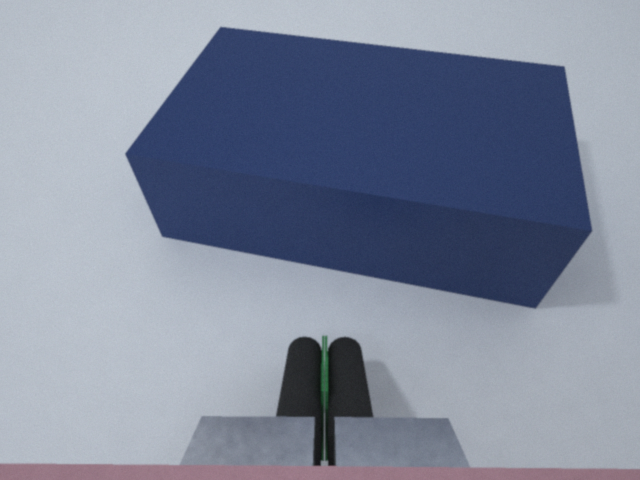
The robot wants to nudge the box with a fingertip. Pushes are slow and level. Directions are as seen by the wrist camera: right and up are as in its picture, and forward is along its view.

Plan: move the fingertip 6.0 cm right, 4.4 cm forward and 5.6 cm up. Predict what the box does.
It slides, and turns counterclockwise by about 35° (seen from above).
